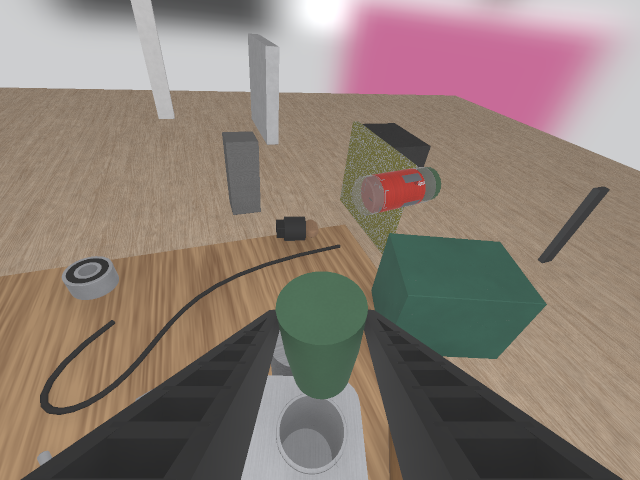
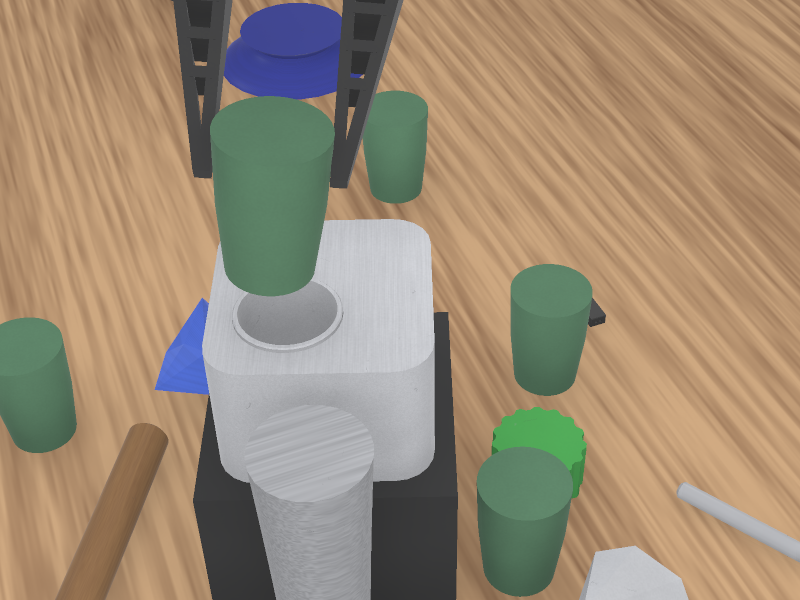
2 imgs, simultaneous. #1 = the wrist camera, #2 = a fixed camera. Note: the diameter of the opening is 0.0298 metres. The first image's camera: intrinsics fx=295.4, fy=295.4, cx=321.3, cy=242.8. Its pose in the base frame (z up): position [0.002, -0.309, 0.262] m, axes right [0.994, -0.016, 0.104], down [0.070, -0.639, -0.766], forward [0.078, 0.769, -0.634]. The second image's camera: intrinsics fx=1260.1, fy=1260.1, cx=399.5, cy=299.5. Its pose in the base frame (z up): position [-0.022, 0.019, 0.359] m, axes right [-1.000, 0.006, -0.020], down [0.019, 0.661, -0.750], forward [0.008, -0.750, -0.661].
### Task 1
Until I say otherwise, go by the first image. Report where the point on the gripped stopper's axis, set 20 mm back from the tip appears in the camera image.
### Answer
(321, 344)
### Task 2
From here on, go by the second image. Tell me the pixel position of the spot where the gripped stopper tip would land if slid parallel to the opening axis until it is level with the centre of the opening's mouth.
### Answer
(278, 342)
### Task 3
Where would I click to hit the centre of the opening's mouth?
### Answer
(287, 310)
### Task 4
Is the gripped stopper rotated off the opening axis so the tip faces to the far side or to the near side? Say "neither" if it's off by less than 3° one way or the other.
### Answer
neither
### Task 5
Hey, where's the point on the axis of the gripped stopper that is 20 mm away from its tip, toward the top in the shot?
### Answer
(271, 208)
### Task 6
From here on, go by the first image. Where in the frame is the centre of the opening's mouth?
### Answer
(312, 429)
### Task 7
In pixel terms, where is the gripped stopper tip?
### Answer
(321, 369)
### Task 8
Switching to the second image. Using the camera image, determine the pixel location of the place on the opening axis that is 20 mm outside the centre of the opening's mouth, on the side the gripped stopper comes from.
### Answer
(281, 258)
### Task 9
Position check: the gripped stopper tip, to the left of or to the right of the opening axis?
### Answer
Left
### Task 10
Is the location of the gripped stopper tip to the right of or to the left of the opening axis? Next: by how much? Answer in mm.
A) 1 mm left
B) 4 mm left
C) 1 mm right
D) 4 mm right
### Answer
B
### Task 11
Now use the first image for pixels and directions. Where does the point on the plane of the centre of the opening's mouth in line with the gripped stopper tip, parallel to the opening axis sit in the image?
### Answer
(315, 398)
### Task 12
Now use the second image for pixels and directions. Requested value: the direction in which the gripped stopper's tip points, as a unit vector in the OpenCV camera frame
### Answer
[-0.08, 0.74, 0.66]
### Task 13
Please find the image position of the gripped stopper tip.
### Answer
(269, 266)
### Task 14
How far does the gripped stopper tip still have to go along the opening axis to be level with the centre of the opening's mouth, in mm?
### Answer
29 mm
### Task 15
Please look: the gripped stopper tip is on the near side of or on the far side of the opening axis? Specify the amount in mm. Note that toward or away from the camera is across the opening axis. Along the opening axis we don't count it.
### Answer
13 mm to the near side
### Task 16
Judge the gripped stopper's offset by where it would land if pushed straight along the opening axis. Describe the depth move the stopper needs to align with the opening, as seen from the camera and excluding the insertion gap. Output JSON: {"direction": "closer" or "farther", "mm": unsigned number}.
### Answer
{"direction": "farther", "mm": 13}
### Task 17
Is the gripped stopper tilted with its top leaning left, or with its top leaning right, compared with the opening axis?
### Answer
Right
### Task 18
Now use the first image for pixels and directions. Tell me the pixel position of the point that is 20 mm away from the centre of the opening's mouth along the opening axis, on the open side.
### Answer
(316, 411)
